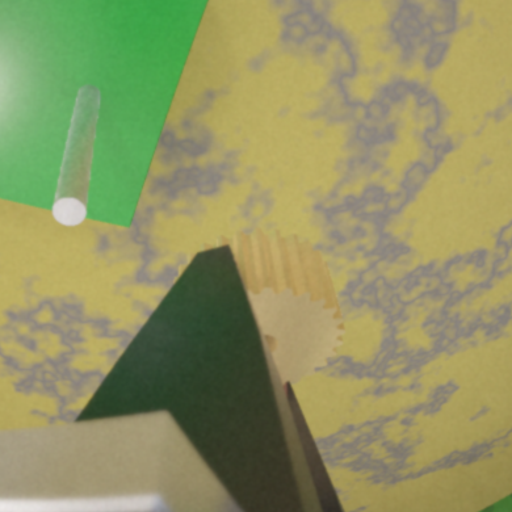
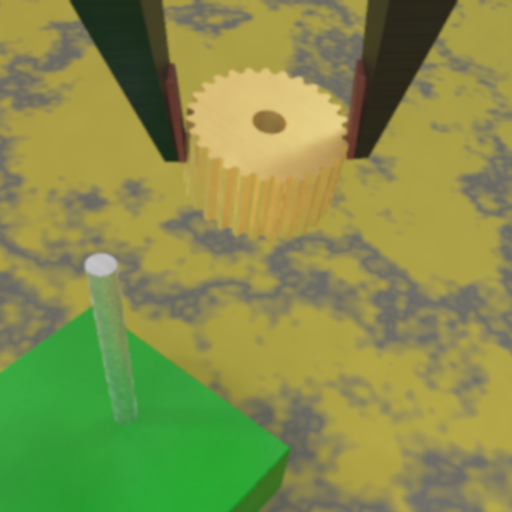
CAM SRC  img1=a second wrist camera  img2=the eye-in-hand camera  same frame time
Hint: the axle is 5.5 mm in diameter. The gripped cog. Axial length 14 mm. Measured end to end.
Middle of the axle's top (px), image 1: (69, 211)
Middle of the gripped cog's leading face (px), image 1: (252, 286)
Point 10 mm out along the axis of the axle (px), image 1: (63, 250)
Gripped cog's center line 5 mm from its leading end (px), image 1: (255, 307)
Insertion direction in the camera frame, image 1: [-0.18, -0.50, 0.85]
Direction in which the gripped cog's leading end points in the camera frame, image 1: [-0.10, -0.56, 0.82]
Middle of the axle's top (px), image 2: (100, 264)
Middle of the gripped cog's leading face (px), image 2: (259, 184)
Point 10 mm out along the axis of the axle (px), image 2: (93, 217)
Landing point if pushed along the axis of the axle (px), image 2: (258, 192)
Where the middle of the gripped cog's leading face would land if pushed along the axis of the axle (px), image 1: (250, 280)
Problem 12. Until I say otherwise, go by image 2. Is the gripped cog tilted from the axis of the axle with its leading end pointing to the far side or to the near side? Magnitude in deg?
Far side, 6°
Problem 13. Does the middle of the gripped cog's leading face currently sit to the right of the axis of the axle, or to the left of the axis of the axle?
Right
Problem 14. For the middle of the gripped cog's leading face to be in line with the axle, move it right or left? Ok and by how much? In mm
Left, 29.1 mm
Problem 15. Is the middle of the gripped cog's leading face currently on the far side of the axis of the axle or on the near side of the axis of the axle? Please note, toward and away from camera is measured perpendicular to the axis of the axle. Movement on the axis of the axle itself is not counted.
Far side
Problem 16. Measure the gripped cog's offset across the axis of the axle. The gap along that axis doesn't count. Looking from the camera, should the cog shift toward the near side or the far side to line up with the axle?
Near side
